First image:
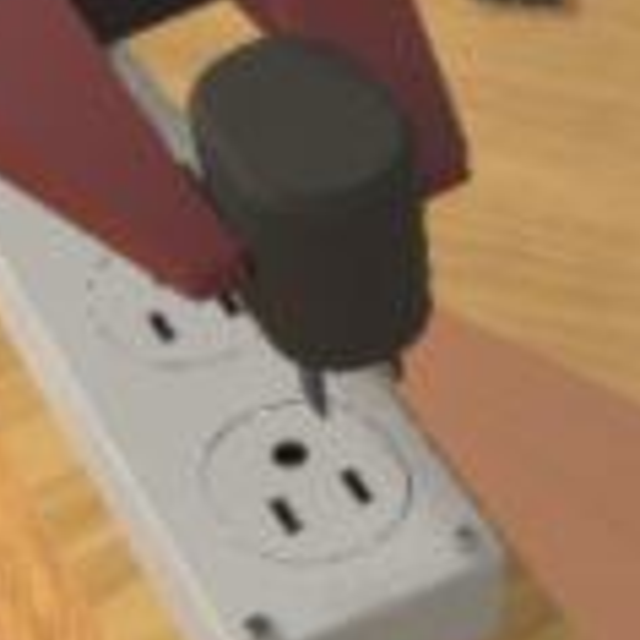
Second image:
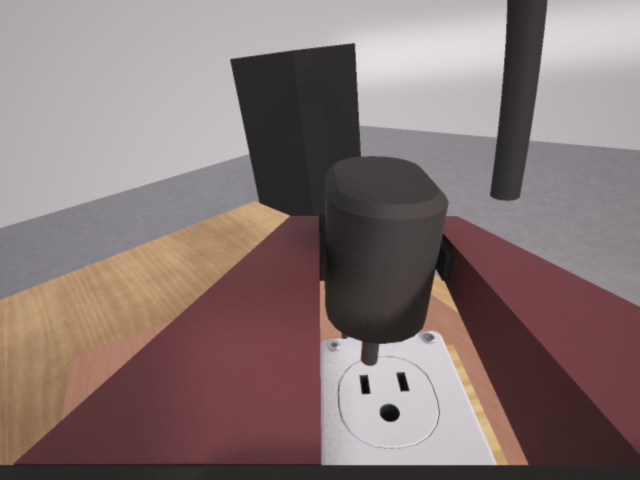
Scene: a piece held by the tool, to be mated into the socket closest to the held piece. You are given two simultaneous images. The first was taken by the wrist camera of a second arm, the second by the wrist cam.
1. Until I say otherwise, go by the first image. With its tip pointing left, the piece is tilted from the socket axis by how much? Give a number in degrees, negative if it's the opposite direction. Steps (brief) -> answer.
Tip at x=337, y=365
50 mm back along its center line: x=299, y=117
If it were straight, that would be at x=336, y=102
The difference has a component of 36.7 px left
At about 7.59 px/mm, that's 36.7 / 7.59 = 4.8 mm
Its top leans asin(4.8 / 50) = 6° that way, so its tip points right
Answer: -6
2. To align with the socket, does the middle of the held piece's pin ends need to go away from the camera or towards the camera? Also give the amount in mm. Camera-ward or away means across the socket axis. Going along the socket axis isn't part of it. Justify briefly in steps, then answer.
The first image: tip at x=337, y=365, socket at x=306, y=478
The second image: tip at x=366, y=345, socket at x=386, y=396
Let g be the gap along the axis, d the offset away from the first image's camera, and s the offset to the right in the first image
s ≈ 4.9 mm
In the first image it looks 16.8 mm out along the axis: 0.65 g + 0.76 d - 0.01 s = 16.8
In the second image it looks 13.5 mm out along the axis: 0.6 g - 0.76 d + 0.26 s = 13.5
Solving: g = 23.3 mm, d = 2.3 mm
Answer: towards, 2.3 mm
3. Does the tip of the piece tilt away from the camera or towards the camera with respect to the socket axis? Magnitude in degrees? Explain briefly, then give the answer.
If it were straight, the piece would be seen about 44° from end-on
It's seen about 41° from end-on
Its top leans 44 - 41 = 3° towards the camera, so its tip points away from the camera
Answer: away, 3°
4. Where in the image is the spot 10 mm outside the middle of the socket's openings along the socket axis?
x=305, y=436
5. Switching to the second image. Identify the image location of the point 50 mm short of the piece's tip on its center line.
x=381, y=181
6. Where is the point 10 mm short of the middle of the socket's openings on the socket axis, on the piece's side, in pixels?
x=385, y=374
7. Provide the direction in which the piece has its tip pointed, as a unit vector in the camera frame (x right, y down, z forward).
[0.00, 0.88, 0.48]
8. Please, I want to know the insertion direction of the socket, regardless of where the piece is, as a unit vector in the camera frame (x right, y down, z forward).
[0.11, 0.87, 0.48]
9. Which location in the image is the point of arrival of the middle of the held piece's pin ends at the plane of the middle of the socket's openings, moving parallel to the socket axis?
x=369, y=396
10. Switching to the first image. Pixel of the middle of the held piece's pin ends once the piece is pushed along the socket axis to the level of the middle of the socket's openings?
x=337, y=467
